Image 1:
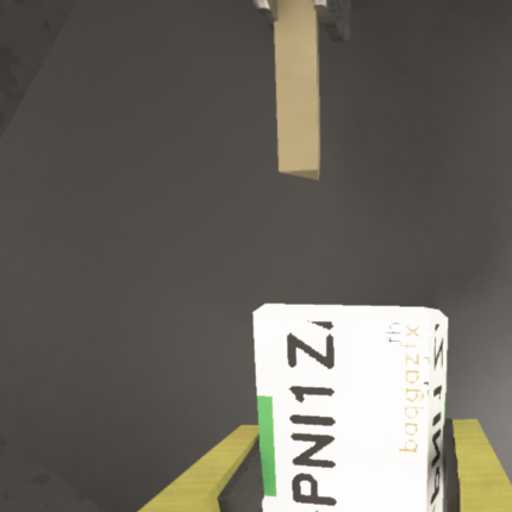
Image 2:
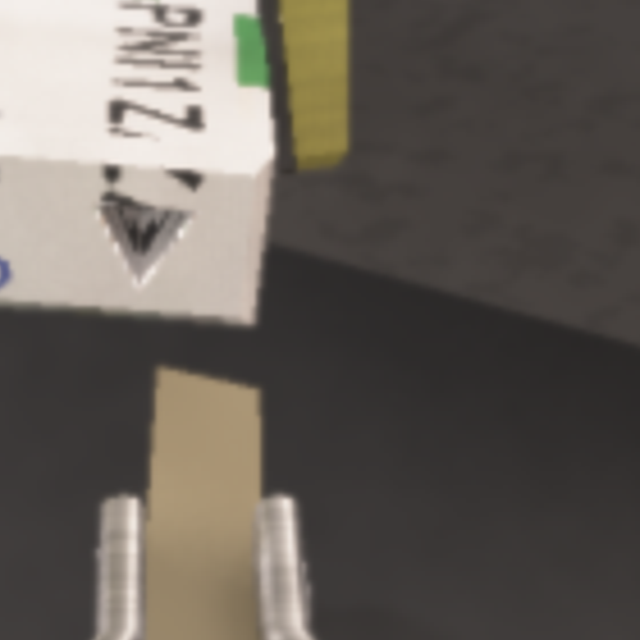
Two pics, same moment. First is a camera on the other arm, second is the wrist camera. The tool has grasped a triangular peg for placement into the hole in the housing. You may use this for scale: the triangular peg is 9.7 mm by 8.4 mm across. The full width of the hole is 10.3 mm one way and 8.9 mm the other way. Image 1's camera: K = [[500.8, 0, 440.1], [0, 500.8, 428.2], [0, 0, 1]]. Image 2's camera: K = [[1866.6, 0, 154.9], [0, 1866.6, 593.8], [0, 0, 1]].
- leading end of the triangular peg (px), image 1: (306, 174)
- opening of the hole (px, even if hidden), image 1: (330, 306)
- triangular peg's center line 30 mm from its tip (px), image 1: (302, 10)
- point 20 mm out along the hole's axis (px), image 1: (328, 208)
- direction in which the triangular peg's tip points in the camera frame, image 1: [-0.04, 0.97, 0.24]
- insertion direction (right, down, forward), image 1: [-0.03, 0.98, 0.20]
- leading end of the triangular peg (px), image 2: (201, 402)
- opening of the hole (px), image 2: (142, 235)
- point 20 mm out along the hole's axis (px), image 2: (138, 329)
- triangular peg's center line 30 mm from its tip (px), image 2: (195, 586)
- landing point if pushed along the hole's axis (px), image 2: (200, 266)
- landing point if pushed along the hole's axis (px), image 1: (309, 306)
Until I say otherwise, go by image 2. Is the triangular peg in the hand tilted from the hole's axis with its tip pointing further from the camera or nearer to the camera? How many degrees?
further, 2°
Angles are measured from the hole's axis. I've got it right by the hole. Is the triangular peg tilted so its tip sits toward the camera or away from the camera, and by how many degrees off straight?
Tip away from the camera, 2°
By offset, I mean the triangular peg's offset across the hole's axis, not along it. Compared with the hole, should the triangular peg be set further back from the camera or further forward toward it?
Further forward
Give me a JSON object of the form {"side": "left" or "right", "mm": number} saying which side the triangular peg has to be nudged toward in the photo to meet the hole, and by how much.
{"side": "left", "mm": 6.1}
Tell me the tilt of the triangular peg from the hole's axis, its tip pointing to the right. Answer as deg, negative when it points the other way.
+1
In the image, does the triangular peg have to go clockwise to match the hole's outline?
No.
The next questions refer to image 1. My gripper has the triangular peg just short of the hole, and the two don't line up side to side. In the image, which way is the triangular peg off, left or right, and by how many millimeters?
Left, 4.5 mm
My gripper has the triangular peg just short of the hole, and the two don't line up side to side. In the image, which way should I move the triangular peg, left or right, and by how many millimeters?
Right, 4.5 mm
